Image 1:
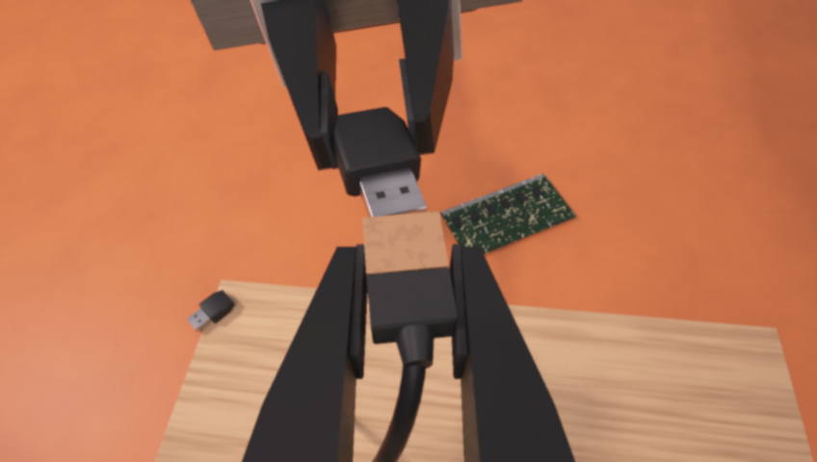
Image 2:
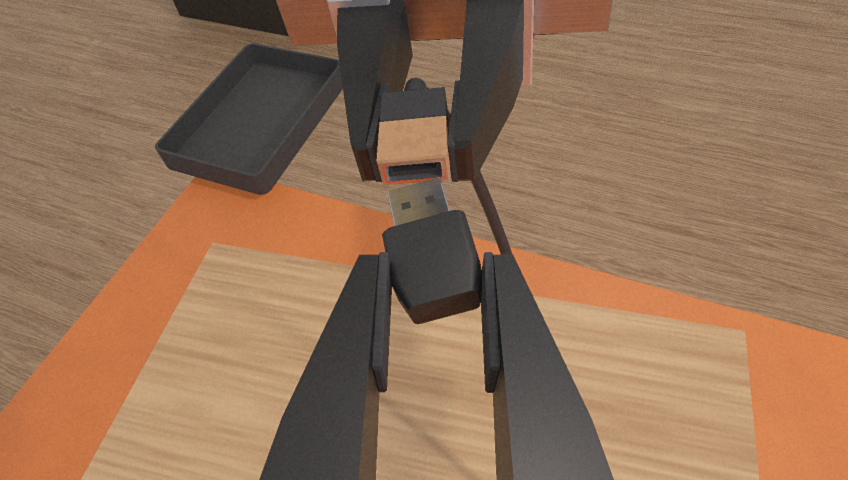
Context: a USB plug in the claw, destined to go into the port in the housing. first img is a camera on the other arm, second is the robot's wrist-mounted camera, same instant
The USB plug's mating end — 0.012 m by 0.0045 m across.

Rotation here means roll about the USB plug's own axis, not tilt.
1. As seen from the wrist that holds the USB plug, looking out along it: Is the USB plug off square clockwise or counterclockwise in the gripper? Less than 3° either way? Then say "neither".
counterclockwise

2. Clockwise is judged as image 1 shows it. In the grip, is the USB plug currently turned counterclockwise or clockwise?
clockwise
